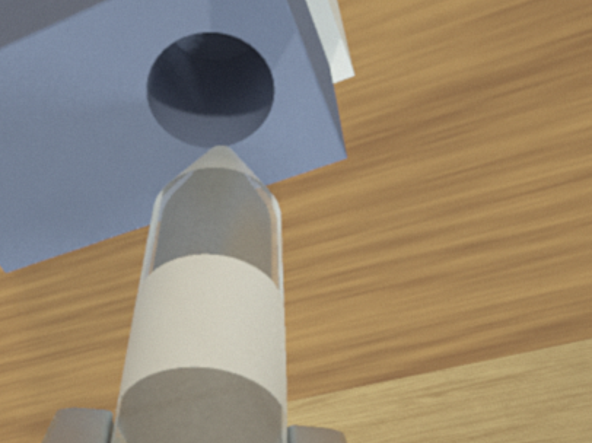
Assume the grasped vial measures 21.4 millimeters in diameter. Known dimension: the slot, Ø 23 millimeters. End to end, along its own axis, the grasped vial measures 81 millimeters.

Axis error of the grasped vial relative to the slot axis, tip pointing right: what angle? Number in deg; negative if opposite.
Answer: +1
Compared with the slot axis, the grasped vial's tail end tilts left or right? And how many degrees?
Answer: 1° left
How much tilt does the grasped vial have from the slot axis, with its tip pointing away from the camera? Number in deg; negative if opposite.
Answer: 0
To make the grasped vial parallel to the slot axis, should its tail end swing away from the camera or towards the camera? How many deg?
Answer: 0°
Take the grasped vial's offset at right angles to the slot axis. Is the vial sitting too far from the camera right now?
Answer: Yes
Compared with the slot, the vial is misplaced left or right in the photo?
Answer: Right
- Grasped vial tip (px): (221, 157)
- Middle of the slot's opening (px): (210, 93)
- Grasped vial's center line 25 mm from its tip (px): (214, 243)
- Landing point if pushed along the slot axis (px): (221, 147)
